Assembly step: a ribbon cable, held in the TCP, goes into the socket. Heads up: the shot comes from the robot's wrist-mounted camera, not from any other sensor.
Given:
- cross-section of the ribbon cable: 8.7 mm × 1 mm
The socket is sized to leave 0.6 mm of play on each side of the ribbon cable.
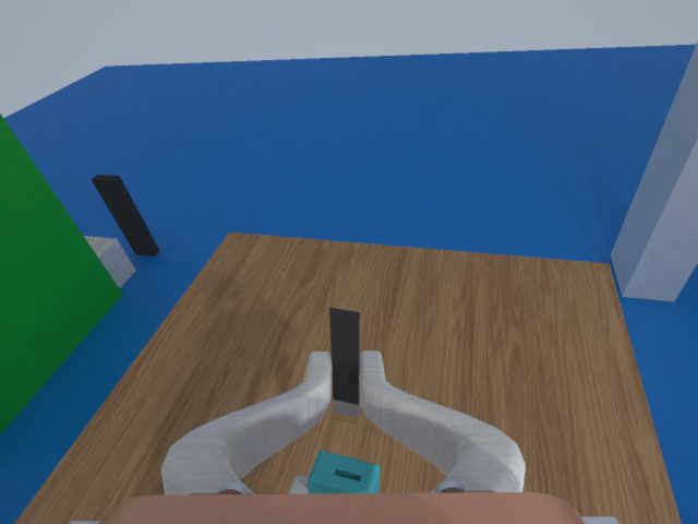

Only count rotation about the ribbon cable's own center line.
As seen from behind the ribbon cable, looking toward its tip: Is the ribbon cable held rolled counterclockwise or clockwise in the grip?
clockwise

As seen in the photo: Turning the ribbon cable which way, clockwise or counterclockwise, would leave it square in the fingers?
counterclockwise
